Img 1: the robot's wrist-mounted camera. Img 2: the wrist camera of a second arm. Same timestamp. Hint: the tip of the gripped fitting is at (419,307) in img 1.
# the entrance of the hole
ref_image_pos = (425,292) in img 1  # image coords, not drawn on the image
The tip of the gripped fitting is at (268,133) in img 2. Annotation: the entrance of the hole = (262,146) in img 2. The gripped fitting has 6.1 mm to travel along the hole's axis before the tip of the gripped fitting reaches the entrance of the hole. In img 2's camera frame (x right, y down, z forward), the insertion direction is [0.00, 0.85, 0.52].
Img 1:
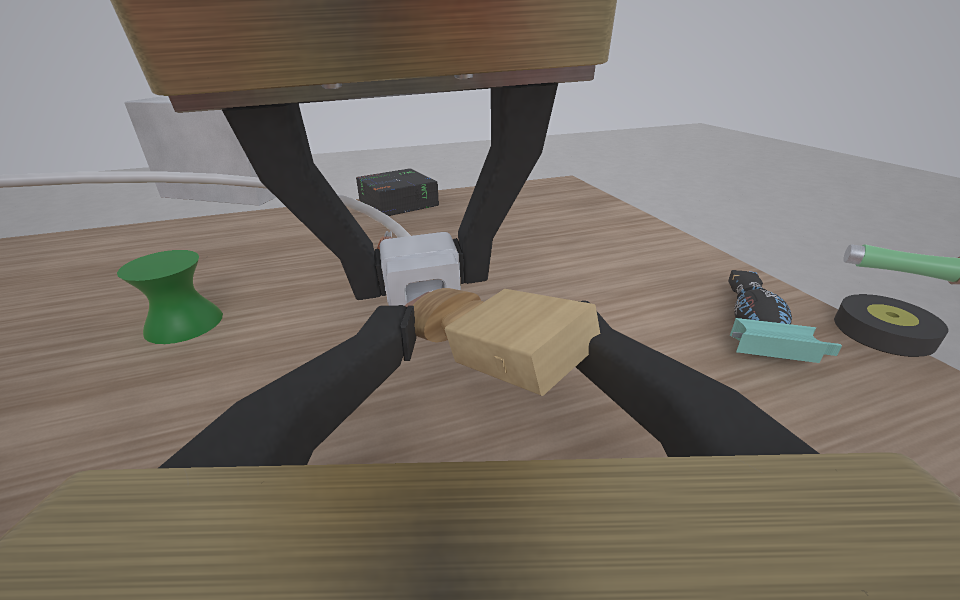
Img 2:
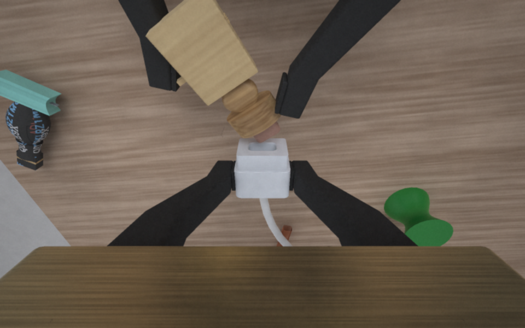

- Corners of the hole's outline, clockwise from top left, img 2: (249,142), (275,142), (276,150), (248,150)
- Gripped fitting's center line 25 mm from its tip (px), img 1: (467,320)
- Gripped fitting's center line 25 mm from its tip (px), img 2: (239,94)

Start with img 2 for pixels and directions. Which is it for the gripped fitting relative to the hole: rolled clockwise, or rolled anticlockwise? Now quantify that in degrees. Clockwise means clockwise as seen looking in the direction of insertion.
Anticlockwise, 7°

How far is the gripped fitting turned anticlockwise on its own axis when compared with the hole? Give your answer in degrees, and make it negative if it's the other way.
+7
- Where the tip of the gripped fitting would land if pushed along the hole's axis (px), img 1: (418,298)
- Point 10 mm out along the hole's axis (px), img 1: (429,307)

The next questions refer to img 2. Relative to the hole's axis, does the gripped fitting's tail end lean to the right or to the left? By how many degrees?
Left, 30°

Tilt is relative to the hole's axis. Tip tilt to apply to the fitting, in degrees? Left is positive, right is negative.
+30°

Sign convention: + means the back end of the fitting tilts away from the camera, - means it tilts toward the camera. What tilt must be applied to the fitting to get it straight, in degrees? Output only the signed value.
+17

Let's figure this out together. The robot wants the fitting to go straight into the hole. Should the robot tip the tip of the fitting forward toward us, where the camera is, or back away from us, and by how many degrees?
Forward toward us, 17 degrees.

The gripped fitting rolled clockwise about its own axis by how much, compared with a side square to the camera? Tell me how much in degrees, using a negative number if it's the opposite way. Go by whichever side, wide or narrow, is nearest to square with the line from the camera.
+11
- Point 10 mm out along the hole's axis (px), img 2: (262,127)
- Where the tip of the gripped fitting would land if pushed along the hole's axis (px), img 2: (268,144)

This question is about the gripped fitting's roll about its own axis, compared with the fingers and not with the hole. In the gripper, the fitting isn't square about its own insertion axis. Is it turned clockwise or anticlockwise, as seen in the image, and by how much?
anticlockwise, 18°

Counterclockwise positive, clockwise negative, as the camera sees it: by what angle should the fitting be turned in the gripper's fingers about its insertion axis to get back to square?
-18°

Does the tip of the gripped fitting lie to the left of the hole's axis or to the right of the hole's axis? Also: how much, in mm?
Right, 3 mm

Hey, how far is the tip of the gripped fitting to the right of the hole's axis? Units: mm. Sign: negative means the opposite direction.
+3

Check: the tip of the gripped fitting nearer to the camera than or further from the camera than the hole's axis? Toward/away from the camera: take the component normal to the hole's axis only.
Further

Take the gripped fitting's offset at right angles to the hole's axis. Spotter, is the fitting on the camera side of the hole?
No

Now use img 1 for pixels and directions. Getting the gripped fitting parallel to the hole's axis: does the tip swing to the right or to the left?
Right

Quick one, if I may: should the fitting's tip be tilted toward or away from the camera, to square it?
Toward

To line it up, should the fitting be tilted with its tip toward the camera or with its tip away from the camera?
Tilt it 14° with its tip toward the camera.
